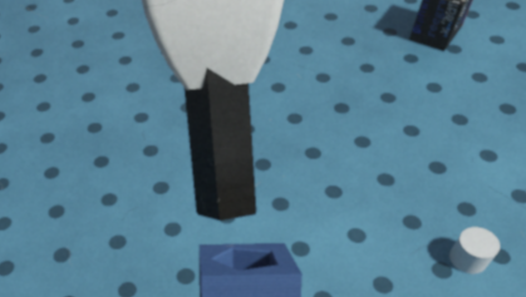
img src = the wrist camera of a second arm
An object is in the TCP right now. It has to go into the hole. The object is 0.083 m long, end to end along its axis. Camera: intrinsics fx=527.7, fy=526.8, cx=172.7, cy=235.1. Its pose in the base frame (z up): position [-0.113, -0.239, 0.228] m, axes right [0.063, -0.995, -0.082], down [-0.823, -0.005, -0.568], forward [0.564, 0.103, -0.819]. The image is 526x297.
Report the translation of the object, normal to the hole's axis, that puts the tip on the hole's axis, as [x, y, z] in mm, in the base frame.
[2.0, -3.2, -1.5]
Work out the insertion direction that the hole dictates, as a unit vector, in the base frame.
[-0.61, 0.00, -0.79]
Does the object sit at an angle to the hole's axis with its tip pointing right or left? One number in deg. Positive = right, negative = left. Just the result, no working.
4.6
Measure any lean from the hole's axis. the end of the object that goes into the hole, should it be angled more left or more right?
left
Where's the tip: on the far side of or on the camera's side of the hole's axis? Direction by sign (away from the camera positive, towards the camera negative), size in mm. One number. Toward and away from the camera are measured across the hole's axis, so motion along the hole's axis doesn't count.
-2.6
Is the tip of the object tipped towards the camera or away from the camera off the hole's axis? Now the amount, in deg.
Towards, 0.3°
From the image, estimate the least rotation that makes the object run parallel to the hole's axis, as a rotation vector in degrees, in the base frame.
[4, 0, -3]
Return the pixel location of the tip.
(228, 212)
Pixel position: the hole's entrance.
(246, 257)
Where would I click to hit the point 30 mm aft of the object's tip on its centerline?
(213, 25)
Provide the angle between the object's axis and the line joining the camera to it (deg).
75.0°
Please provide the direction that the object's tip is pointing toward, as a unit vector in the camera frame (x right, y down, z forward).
[0.11, 0.95, 0.29]
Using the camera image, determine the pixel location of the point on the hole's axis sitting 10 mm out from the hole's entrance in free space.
(247, 204)
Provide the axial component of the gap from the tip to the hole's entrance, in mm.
9.3 mm
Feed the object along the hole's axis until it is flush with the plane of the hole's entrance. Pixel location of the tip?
(228, 262)
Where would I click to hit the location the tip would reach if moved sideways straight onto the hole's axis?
(247, 208)
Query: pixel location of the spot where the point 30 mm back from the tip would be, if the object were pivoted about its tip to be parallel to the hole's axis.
(229, 24)
